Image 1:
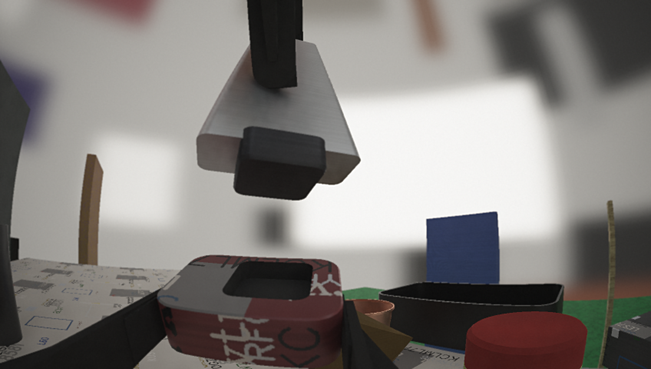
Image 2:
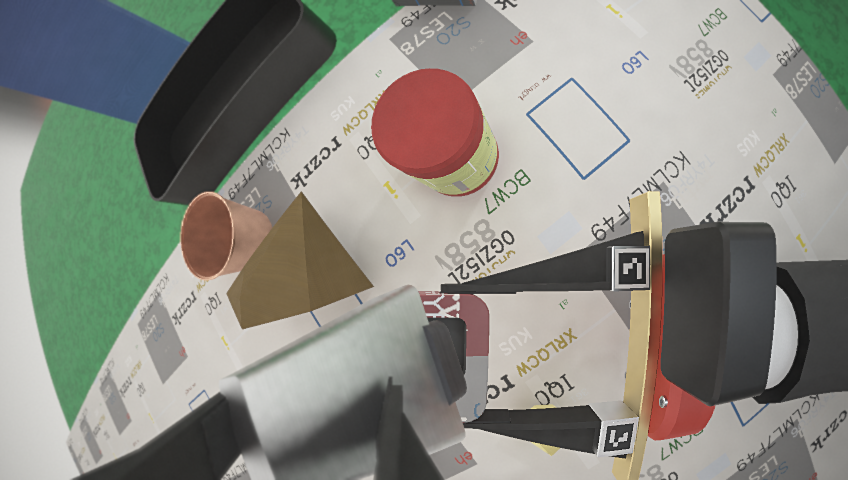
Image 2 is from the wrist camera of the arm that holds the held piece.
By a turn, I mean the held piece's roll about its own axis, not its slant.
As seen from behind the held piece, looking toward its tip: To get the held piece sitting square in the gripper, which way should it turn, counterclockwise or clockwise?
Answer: clockwise
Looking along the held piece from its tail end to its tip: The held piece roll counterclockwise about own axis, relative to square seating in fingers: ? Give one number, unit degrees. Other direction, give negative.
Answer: +22
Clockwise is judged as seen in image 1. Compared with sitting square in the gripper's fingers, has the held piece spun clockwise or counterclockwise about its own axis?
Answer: clockwise
